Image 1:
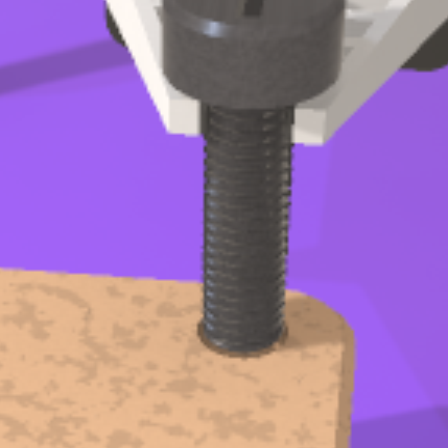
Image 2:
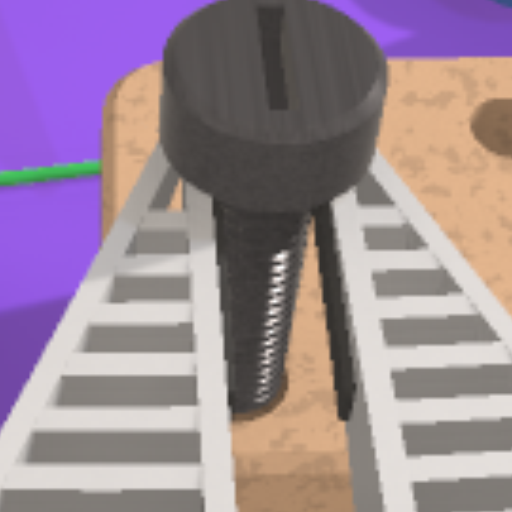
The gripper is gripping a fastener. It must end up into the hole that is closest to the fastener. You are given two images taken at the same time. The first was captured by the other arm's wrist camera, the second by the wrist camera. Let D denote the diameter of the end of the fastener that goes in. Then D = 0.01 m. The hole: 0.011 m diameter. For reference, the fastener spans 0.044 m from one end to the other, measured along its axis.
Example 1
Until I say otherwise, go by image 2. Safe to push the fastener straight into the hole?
Yes. It's lined up and straight, so push it straight in.
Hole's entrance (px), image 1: [242, 330]
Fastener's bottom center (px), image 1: [242, 329]
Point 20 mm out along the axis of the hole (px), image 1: [248, 190]
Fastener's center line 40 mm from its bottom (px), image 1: [252, 26]
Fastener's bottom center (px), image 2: [235, 377]
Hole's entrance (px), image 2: [235, 378]
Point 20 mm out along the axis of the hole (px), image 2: [251, 253]
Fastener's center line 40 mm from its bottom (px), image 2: [272, 95]
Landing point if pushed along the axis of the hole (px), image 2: [235, 378]
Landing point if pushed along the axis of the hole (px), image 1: [242, 330]
